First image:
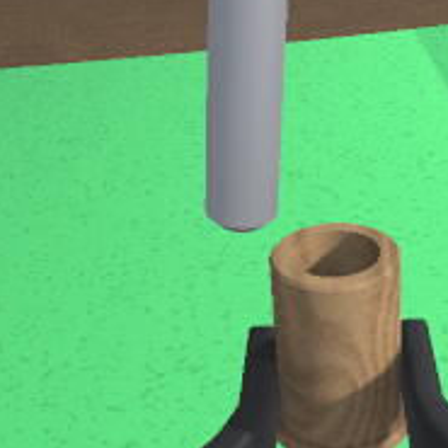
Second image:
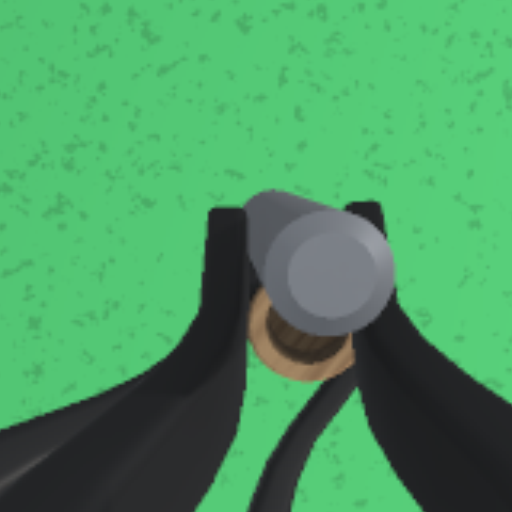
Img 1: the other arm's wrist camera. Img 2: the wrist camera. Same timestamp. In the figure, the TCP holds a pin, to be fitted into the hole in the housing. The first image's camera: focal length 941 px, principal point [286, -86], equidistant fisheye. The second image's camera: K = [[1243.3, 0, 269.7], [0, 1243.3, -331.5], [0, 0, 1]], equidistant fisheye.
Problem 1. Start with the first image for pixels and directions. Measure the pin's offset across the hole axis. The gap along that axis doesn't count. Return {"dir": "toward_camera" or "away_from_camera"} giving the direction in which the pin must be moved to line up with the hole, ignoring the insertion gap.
{"dir": "toward_camera"}
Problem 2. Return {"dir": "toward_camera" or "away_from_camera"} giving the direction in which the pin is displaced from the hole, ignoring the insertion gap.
{"dir": "away_from_camera"}
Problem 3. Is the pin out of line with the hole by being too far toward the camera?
No
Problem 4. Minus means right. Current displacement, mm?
10 mm
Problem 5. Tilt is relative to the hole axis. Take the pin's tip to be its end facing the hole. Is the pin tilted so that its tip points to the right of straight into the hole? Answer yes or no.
no
